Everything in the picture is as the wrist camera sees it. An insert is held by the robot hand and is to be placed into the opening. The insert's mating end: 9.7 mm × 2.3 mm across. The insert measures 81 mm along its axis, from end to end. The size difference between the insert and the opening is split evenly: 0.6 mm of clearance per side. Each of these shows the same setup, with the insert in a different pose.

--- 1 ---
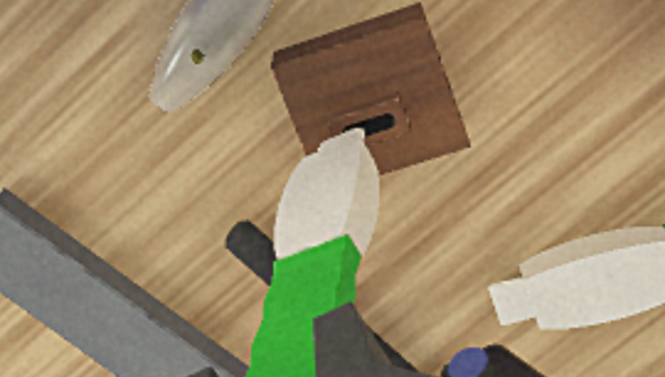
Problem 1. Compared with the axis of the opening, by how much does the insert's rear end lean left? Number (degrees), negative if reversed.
7
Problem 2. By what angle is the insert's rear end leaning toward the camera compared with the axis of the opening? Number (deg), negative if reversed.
-6
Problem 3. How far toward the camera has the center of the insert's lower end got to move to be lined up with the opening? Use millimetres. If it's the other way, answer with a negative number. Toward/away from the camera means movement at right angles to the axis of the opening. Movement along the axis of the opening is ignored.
2.0
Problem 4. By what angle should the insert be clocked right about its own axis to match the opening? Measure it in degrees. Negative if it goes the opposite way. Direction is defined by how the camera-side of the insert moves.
9
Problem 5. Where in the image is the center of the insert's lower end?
(342, 139)
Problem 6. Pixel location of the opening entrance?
(369, 127)

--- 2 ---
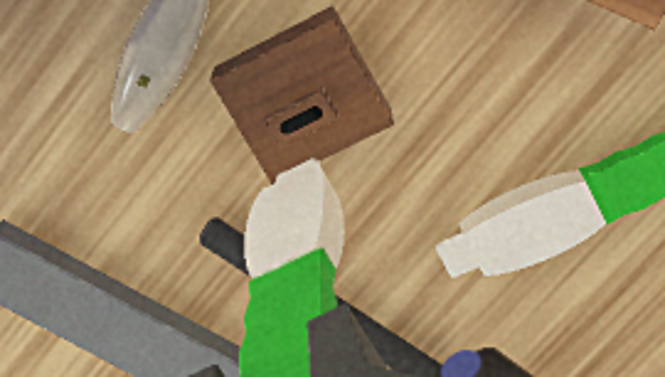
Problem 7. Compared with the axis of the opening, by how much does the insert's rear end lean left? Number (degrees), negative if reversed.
0
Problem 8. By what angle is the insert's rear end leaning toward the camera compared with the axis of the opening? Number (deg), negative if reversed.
0
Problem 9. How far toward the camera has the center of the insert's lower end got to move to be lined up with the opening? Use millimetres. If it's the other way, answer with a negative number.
0.0
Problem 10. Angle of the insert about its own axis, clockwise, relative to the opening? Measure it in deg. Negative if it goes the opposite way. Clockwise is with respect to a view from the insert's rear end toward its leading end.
0
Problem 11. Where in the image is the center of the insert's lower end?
(298, 171)
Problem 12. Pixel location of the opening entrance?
(301, 120)

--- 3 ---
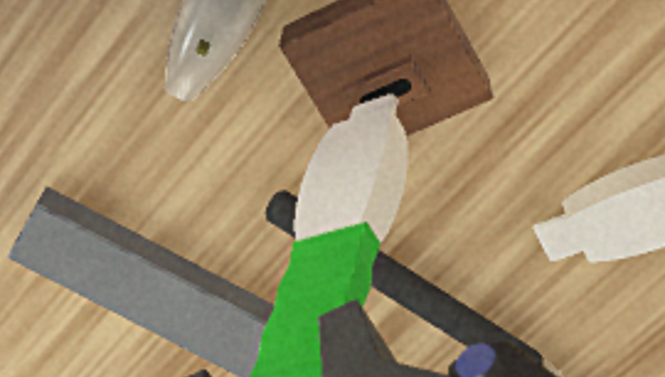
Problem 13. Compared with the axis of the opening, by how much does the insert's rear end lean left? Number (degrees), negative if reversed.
9
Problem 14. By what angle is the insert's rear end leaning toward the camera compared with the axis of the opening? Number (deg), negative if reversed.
-6
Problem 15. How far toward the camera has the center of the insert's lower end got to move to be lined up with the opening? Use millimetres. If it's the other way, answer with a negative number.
1.0
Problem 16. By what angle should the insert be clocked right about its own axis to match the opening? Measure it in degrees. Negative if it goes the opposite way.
0
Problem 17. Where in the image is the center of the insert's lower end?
(375, 104)
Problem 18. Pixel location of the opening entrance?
(385, 94)

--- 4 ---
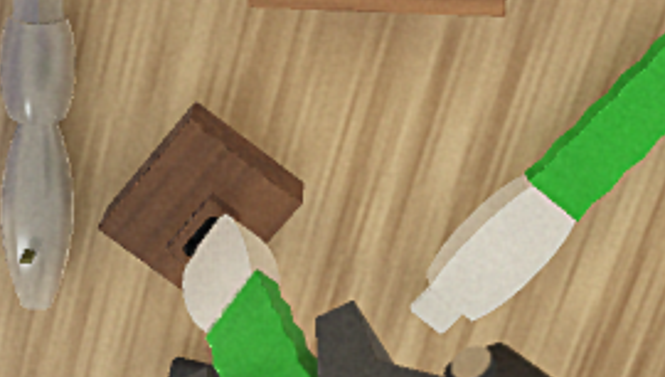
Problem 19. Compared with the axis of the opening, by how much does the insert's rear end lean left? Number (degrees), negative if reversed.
-11
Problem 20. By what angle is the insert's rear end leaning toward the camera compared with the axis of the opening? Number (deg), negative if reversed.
14
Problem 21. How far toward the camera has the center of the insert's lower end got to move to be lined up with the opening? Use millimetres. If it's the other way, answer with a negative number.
-1.6
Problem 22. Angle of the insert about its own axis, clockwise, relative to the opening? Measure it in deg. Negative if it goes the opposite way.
0
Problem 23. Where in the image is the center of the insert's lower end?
(212, 236)
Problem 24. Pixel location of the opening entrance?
(202, 236)

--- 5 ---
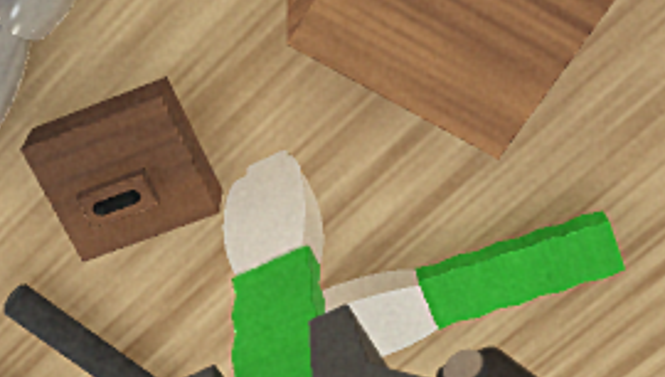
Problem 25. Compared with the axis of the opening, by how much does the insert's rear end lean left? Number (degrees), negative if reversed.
-3
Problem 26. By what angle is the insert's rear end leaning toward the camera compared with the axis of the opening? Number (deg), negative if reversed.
3
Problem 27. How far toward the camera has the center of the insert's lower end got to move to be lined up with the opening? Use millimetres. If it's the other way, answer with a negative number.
-16.3
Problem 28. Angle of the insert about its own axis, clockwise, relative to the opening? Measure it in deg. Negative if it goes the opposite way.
-3
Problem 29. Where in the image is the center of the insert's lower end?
(268, 162)
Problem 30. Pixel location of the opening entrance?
(116, 202)

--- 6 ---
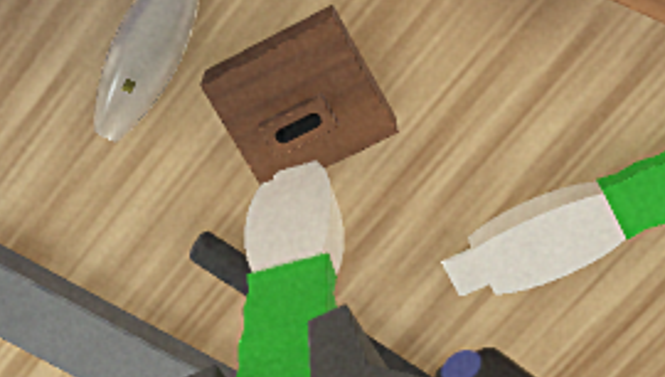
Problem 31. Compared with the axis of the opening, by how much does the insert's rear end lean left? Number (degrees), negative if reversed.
0
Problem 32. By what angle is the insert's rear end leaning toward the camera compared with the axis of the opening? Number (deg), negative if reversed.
0
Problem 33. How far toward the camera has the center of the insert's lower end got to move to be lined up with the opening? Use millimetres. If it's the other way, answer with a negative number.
4.6
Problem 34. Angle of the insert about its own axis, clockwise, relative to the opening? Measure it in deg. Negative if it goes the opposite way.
11
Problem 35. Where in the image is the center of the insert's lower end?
(298, 171)
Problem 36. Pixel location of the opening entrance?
(298, 128)
